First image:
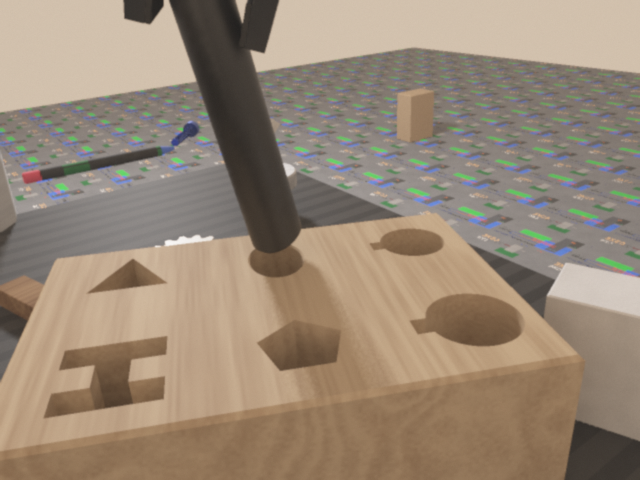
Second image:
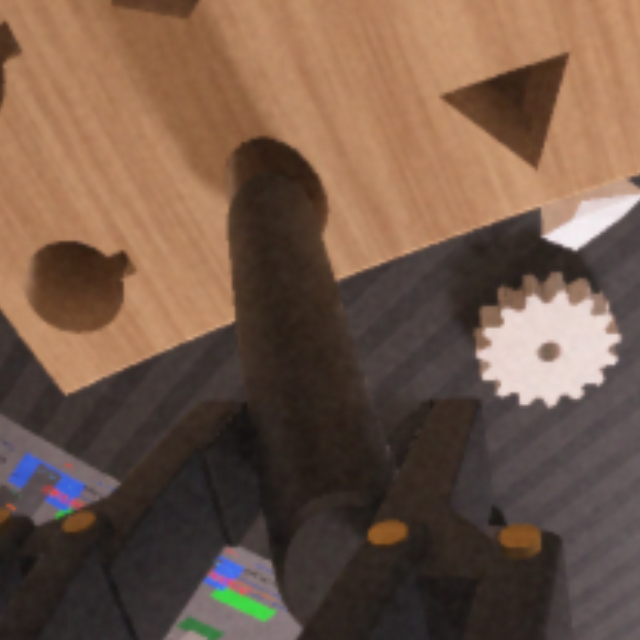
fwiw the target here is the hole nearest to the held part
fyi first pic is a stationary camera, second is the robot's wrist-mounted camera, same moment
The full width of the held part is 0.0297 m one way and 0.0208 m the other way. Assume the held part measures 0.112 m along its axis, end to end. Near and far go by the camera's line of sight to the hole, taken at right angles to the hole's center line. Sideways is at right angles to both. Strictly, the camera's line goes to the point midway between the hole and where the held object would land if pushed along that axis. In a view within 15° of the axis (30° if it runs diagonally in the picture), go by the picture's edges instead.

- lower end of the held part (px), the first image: (277, 235)
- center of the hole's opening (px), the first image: (276, 258)
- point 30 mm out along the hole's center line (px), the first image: (270, 189)
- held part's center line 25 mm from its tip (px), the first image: (260, 180)
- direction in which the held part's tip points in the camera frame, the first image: [0.23, 0.85, 0.48]
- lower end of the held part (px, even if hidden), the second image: (273, 232)
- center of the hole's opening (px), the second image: (276, 196)
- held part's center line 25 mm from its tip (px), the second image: (283, 282)
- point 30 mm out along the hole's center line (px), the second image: (263, 268)
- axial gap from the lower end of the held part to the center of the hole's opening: 9 mm
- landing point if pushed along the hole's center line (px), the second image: (277, 213)
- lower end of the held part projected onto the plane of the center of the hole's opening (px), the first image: (278, 254)

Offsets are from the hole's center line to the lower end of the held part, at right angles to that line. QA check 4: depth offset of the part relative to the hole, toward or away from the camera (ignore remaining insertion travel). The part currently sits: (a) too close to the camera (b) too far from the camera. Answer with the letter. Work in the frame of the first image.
b

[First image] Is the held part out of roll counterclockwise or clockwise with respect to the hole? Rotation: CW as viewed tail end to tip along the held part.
clockwise

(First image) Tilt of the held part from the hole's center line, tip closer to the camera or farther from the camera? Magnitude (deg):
3.2 degrees farther

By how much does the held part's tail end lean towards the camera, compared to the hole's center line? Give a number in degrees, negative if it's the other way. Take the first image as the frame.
3.2

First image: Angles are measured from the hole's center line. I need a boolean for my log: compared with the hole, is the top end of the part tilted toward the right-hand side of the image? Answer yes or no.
no

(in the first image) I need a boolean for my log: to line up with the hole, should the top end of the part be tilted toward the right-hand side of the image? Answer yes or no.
yes

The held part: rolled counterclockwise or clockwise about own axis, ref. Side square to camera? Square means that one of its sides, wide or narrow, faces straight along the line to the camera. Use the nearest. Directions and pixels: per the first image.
clockwise
